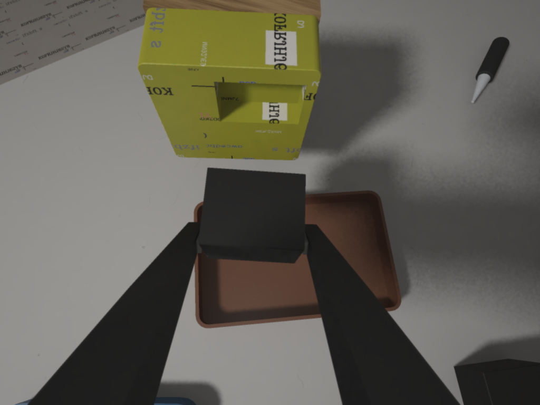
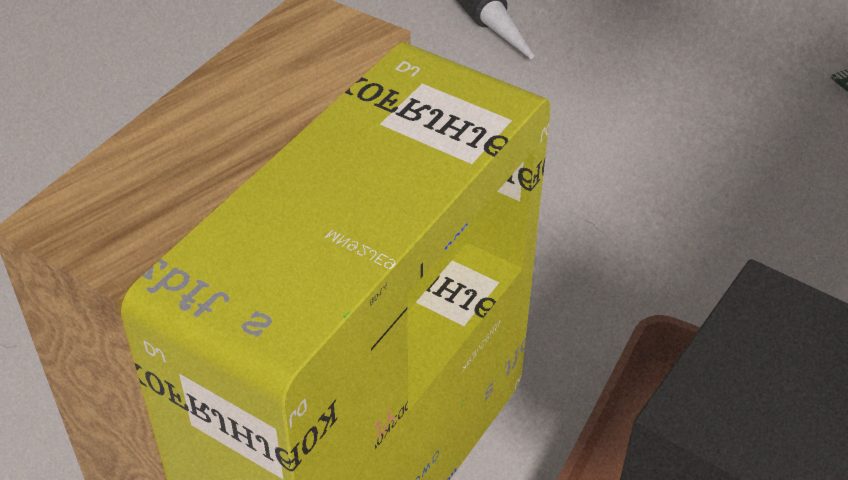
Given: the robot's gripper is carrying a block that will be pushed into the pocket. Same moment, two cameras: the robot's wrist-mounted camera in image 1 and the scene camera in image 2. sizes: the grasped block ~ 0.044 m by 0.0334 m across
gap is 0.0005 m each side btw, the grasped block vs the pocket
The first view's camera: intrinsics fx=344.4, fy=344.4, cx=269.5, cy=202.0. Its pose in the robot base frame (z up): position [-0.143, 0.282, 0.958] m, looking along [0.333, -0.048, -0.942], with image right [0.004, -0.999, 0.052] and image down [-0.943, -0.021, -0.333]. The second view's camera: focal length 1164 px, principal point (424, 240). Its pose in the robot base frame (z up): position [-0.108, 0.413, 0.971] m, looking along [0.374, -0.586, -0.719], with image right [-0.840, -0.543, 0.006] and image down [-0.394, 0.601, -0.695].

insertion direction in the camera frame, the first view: [0.00, -0.94, 0.33]
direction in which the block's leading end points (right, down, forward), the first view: [0.05, -0.94, 0.33]
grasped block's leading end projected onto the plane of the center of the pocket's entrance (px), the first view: (257, 107)
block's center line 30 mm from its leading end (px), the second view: (837, 476)
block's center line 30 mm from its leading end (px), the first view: (252, 244)
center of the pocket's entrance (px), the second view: (471, 279)
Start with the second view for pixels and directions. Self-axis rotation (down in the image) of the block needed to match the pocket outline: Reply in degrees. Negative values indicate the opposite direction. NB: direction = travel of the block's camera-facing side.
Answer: 0
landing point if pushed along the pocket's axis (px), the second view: (468, 291)
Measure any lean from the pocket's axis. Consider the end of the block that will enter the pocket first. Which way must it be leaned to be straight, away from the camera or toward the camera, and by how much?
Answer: Toward the camera, 2°
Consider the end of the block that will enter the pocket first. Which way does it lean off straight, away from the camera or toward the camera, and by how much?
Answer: Away from the camera, 2°
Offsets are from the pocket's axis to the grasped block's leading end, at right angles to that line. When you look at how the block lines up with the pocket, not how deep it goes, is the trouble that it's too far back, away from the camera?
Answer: Yes
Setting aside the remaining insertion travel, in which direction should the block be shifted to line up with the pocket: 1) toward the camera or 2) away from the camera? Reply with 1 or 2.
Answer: 1
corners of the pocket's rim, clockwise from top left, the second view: (534, 148), (523, 268), (408, 411), (407, 293)
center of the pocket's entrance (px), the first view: (260, 104)
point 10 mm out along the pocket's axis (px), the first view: (259, 121)
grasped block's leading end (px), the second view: (678, 392)
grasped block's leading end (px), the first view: (256, 184)
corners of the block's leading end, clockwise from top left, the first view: (208, 167), (304, 174), (295, 198), (215, 193)
